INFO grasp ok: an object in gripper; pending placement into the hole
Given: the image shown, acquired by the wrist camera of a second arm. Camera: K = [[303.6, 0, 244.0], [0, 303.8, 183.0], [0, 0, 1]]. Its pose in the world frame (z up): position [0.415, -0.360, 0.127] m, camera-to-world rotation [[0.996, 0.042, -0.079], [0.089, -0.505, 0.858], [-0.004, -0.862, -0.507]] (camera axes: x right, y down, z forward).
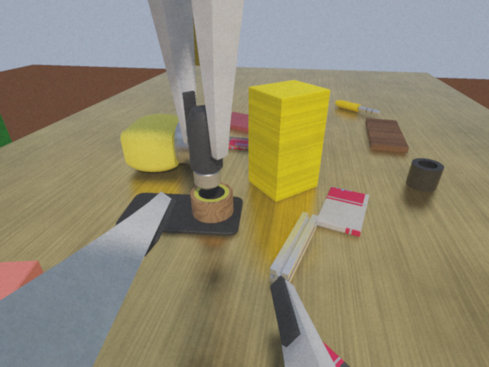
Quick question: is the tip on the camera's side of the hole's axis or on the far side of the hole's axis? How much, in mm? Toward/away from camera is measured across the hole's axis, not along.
camera's side, 3 mm
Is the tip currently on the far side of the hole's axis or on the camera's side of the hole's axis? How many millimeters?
camera's side, 3 mm
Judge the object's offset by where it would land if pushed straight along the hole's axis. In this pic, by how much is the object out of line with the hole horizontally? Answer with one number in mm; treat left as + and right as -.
+2 mm
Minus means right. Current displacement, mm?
2 mm
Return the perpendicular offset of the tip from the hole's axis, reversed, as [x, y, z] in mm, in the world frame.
[1.2, 3.8, 0.0]
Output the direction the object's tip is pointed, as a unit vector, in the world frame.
[-0.02, 0.03, -1.00]
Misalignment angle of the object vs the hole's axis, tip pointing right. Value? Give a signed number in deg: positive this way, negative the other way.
-1
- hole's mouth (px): (211, 192)
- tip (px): (208, 184)
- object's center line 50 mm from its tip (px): (203, 109)
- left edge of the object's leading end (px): (198, 185)
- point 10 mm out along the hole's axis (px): (210, 179)
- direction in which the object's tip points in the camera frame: [-0.01, 0.85, 0.53]
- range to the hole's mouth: 20.6 cm
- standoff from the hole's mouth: 8 mm
